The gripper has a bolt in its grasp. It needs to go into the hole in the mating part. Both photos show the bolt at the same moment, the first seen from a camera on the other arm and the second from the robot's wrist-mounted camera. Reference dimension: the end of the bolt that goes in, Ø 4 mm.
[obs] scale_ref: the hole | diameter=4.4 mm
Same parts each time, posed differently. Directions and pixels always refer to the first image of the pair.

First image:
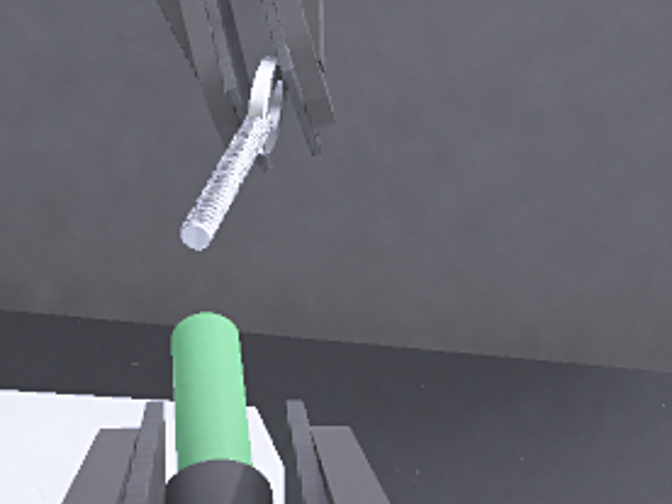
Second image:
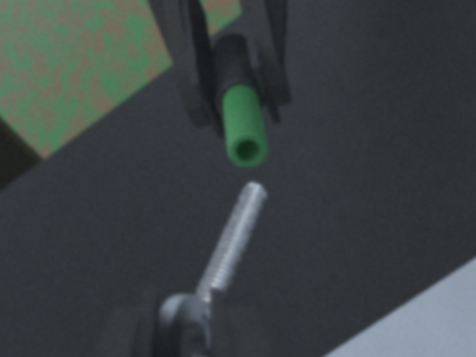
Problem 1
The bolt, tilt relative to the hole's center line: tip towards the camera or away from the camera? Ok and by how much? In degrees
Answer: 2° towards
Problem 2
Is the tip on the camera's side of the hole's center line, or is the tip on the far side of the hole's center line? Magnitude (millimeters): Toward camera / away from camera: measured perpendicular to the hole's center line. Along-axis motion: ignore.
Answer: 1 mm to the camera's side
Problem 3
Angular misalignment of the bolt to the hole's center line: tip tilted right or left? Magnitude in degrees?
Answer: 20° left
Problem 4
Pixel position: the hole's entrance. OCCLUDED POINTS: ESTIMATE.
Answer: (205, 336)

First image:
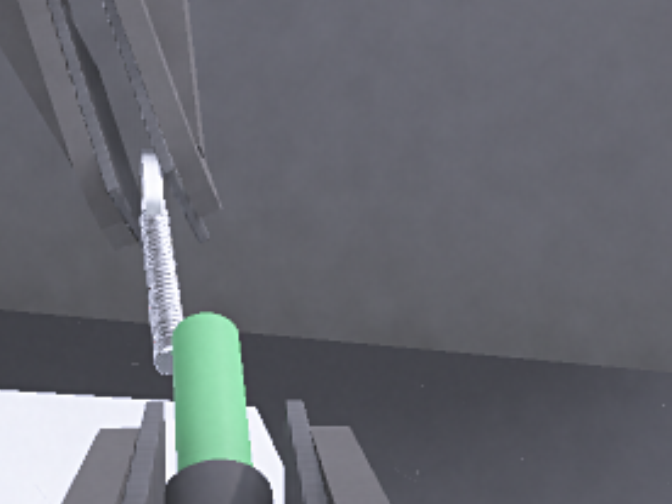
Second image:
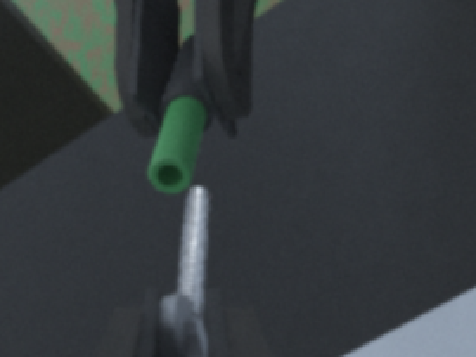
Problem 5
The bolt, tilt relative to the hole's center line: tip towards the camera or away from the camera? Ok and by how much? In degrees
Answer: 2° towards
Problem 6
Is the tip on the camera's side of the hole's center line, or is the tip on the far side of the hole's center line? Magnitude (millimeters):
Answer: 4 mm to the far side
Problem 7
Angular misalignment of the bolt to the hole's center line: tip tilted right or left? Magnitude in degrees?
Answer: 3° right
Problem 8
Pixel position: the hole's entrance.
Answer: (205, 336)

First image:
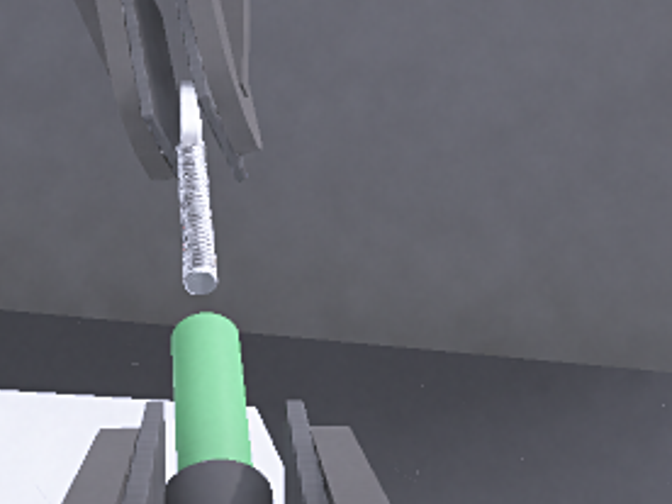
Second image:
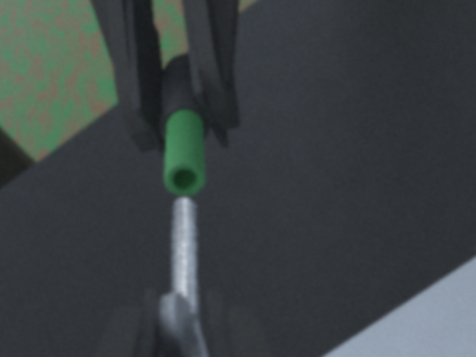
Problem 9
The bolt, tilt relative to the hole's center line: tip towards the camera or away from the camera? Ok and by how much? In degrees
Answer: 0°
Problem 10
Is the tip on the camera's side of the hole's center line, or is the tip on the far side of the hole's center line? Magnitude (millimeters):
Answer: 0 mm
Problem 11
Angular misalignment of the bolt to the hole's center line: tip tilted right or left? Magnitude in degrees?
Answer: 0°
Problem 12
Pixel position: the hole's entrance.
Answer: (205, 336)
